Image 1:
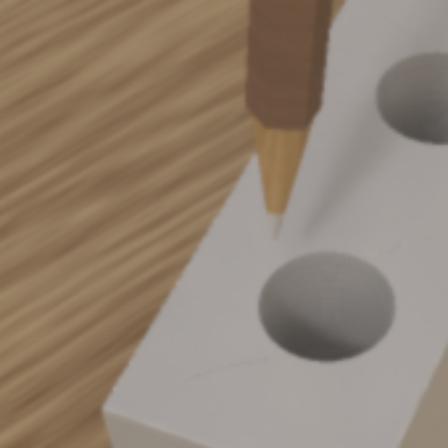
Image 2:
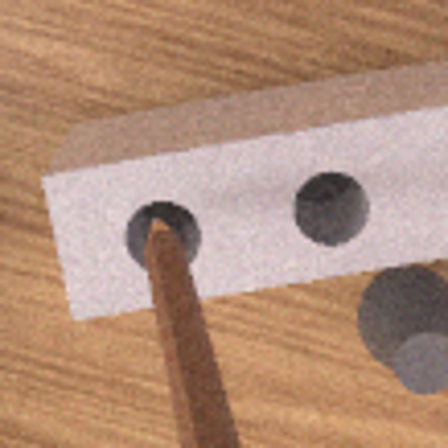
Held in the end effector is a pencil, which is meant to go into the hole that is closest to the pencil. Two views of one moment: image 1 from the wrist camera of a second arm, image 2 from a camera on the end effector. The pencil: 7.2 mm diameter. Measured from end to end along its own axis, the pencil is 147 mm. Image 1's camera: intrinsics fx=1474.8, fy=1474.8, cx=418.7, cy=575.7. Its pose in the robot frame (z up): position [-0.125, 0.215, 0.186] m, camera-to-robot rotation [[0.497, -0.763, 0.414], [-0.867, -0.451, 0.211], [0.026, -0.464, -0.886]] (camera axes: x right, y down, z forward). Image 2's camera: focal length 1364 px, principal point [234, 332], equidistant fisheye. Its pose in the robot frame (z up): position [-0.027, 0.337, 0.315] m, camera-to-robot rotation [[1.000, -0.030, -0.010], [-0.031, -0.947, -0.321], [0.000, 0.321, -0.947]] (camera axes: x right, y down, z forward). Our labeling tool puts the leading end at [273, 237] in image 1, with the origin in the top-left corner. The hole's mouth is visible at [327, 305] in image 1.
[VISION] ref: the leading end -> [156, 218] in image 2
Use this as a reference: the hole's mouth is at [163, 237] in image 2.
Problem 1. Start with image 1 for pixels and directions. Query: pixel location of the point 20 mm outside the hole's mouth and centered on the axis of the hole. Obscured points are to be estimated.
[320, 174]
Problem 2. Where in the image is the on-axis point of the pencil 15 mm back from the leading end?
[282, 124]
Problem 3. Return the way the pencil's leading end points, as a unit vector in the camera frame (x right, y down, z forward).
[-0.14, 0.52, 0.84]
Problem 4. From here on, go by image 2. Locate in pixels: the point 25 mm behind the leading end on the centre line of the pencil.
[166, 261]
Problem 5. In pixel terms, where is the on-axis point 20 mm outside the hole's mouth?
[157, 266]
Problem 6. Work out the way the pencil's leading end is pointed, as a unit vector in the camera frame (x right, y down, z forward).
[-0.12, -0.37, 0.92]
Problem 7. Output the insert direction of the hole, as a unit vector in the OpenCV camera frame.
[0.00, -0.32, 0.95]
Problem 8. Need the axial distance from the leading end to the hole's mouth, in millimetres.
8 mm
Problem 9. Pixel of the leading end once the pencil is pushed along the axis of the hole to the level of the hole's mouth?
[158, 208]
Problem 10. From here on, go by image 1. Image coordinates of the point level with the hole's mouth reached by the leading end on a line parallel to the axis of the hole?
[278, 287]
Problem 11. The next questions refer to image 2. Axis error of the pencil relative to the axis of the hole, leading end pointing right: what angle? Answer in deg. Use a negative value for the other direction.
-7
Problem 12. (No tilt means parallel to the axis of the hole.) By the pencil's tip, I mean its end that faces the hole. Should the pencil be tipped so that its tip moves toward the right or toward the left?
Its tip should move toward the right.
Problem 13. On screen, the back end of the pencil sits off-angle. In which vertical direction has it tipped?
Down
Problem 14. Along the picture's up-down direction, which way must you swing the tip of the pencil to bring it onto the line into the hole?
Downward
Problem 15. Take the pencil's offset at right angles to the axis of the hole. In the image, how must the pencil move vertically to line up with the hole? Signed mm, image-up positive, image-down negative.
-6 mm
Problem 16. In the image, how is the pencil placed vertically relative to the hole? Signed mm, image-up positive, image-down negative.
+6 mm
